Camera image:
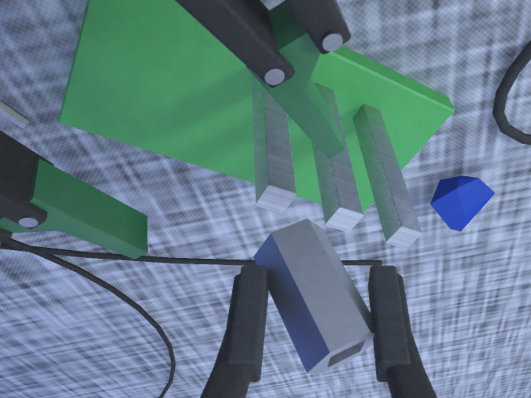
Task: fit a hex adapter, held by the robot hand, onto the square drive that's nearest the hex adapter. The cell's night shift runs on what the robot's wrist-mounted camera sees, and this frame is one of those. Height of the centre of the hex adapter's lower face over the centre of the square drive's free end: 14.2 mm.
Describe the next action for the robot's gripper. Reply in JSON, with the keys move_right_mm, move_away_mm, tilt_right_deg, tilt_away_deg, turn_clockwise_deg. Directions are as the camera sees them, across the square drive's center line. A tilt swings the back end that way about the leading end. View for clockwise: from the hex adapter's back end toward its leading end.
{"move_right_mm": -2.6, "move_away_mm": -2.8, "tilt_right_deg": -20, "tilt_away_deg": -11, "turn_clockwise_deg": 29}

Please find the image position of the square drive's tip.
[276, 199]

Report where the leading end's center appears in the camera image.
[288, 241]

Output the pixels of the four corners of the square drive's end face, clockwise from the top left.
[268, 184], [297, 193], [283, 213], [255, 205]

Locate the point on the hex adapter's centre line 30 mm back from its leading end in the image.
[337, 336]

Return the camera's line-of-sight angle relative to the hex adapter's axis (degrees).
65°

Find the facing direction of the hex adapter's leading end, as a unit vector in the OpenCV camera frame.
[-0.44, -0.75, 0.49]

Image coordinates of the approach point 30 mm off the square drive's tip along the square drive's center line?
[282, 284]

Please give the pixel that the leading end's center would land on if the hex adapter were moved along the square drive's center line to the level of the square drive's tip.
[285, 205]
